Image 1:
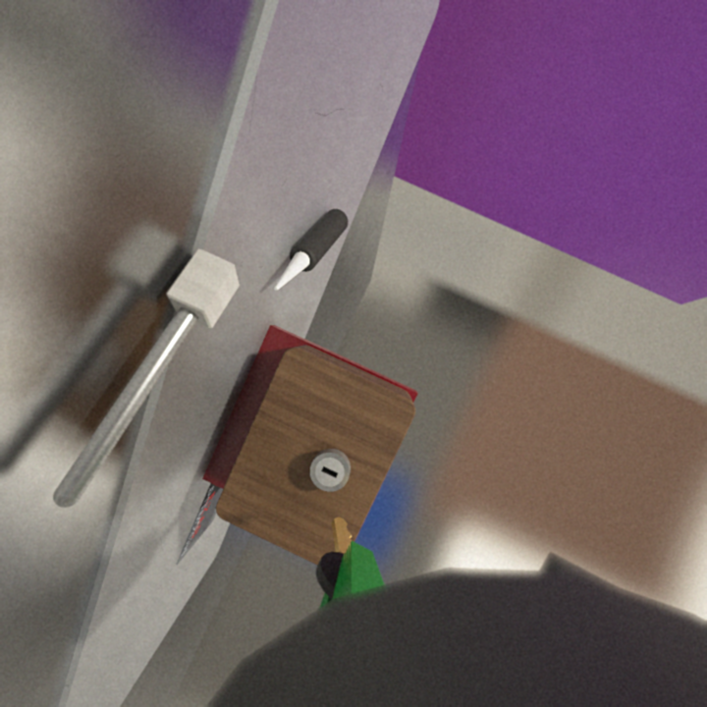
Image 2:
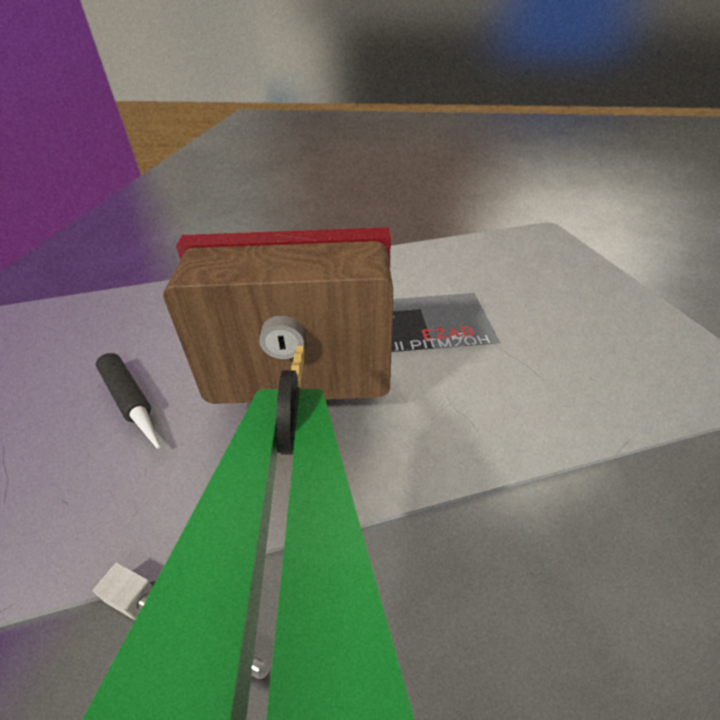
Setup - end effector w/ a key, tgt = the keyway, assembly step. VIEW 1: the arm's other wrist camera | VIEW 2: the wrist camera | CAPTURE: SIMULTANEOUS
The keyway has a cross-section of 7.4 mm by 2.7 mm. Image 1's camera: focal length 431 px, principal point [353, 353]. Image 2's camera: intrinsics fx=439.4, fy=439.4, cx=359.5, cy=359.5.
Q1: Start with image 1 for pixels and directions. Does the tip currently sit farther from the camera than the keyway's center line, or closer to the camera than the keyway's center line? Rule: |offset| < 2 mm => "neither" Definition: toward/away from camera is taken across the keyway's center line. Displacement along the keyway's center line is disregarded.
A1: Farther

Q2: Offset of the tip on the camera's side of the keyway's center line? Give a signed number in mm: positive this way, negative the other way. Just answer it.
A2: -11.9

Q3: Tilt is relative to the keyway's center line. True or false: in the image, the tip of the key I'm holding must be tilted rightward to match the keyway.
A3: True

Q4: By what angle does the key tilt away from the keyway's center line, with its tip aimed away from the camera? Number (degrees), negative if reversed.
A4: -2
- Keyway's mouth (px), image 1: [329, 472]
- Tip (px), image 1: [340, 520]
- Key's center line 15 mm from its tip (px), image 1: [343, 541]
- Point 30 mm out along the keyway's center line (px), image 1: [320, 498]
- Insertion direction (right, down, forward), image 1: [0.06, -0.06, 1.00]
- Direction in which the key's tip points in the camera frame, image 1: [-0.12, -0.14, 0.98]
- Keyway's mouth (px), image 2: [281, 342]
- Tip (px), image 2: [300, 347]
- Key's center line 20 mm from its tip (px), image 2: [295, 378]
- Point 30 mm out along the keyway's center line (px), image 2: [273, 397]
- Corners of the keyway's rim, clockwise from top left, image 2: [277, 335], [283, 335], [286, 349], [279, 349]
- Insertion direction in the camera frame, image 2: [-0.03, -0.67, 0.74]
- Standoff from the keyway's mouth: 17.3 mm
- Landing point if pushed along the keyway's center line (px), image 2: [303, 318]
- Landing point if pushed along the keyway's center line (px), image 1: [343, 503]
